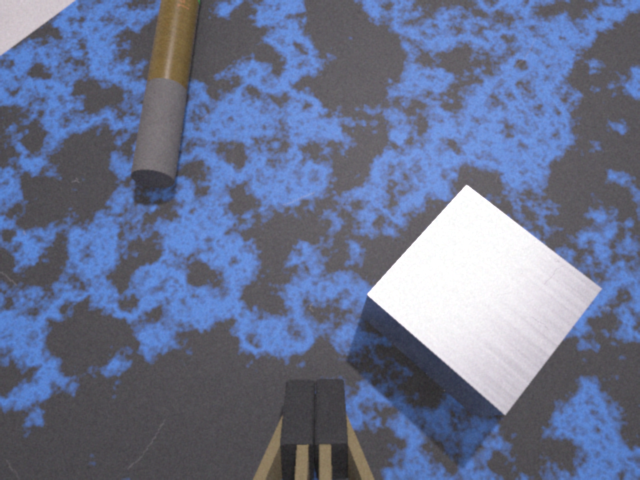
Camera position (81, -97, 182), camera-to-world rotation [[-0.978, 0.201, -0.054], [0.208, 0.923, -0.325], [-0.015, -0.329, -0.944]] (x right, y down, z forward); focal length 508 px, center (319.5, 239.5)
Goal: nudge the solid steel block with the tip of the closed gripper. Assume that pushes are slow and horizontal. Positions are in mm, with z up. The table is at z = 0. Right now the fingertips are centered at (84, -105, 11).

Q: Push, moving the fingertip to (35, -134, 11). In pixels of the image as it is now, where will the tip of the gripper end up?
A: (435, 278)

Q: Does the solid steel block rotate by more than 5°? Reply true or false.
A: true

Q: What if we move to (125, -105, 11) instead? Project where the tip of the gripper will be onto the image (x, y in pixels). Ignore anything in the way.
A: (188, 424)

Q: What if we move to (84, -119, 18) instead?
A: (306, 350)
